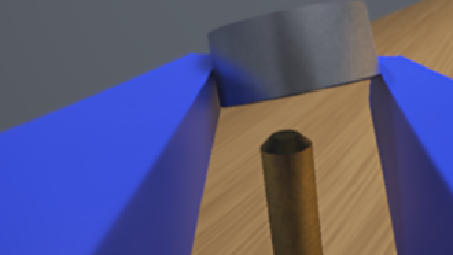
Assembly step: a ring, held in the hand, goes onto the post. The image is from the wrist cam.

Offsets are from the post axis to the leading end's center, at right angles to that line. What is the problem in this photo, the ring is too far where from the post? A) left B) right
B
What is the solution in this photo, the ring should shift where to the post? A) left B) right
A
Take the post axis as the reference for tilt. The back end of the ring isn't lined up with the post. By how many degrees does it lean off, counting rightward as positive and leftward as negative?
-6°
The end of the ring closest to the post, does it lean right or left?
It leans right.
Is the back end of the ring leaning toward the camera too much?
No
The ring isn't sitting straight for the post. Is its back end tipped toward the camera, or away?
Away
